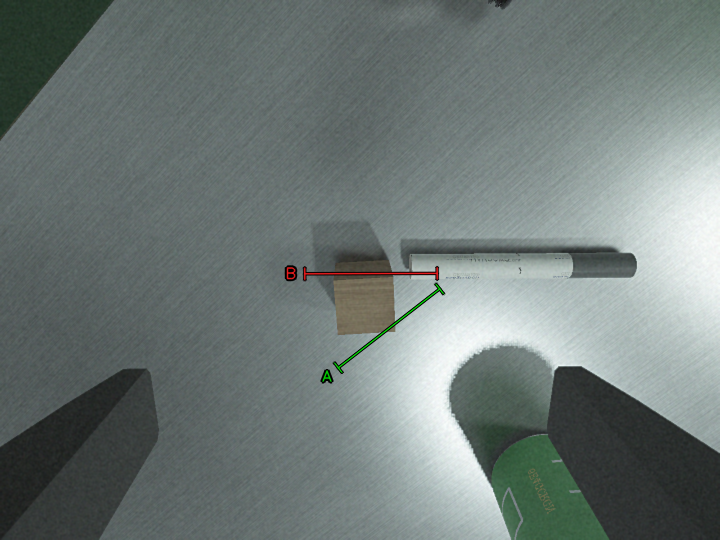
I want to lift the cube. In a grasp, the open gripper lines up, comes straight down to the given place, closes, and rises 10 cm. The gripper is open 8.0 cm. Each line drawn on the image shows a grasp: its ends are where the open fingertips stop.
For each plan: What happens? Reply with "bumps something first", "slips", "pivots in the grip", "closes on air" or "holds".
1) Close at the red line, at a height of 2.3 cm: holds
